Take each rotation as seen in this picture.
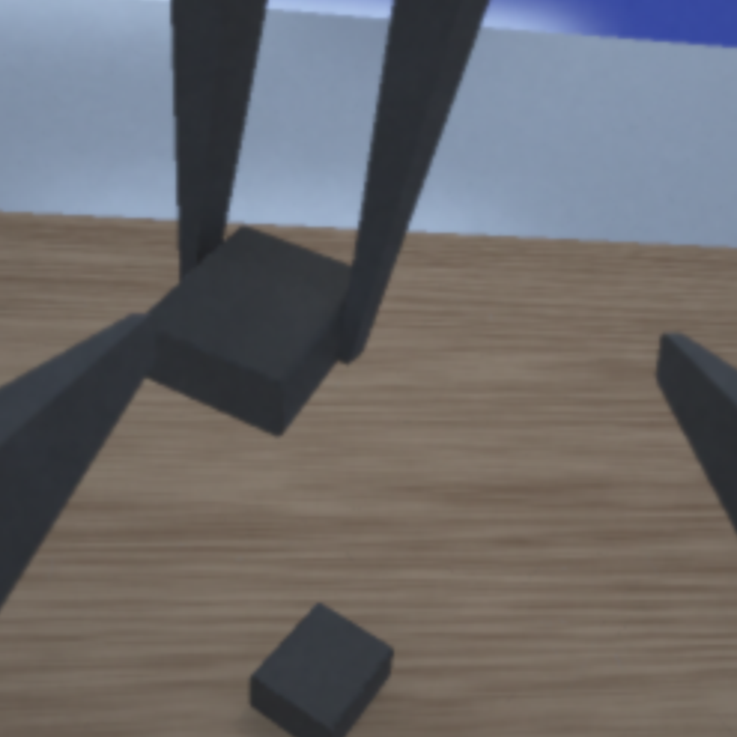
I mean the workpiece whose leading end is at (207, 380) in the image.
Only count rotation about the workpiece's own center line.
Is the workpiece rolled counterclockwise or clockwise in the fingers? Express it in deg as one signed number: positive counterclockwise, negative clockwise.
-4.6
